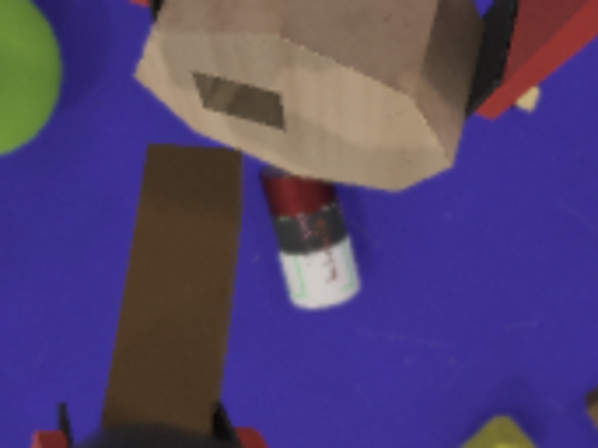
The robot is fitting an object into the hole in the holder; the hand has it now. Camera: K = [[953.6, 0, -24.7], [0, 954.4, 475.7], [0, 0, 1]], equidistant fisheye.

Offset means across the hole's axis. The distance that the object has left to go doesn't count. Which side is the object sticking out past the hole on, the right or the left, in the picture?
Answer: left
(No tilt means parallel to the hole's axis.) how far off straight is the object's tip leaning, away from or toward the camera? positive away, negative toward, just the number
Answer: +18°
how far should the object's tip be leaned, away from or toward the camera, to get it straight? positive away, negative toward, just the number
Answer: -18°
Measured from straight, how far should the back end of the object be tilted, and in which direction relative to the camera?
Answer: 18°, away from the camera
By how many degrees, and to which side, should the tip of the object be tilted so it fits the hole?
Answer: 10° to the right
